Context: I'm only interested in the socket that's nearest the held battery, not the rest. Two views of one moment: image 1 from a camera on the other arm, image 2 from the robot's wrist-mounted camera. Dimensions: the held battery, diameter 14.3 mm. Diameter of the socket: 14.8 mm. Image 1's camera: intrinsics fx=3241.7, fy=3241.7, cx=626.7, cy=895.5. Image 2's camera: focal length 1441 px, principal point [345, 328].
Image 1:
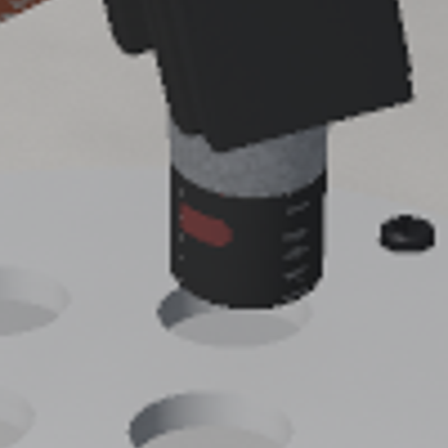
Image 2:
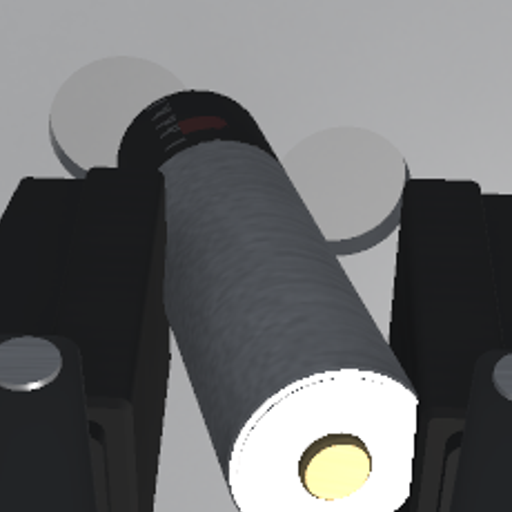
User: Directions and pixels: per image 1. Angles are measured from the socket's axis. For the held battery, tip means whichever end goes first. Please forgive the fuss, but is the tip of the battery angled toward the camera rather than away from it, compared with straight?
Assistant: No
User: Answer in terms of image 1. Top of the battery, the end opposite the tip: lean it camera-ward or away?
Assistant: Away
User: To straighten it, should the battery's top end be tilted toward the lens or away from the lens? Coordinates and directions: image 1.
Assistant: Away from the lens, 8 degrees.
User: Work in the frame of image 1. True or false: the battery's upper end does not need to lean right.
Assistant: true
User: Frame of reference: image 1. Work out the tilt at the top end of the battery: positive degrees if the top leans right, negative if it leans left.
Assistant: +2°
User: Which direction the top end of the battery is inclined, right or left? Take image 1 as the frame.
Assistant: It is inclined to the right.
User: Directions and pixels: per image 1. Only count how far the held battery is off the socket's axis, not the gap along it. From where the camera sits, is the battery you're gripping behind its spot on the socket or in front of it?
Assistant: In front
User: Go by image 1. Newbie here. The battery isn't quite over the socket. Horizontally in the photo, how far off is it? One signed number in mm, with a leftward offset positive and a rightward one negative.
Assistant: -1 mm
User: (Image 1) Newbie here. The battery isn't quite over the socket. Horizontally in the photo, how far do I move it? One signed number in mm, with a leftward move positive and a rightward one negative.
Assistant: +1 mm
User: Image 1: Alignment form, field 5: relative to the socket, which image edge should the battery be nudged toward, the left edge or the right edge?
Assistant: Left edge
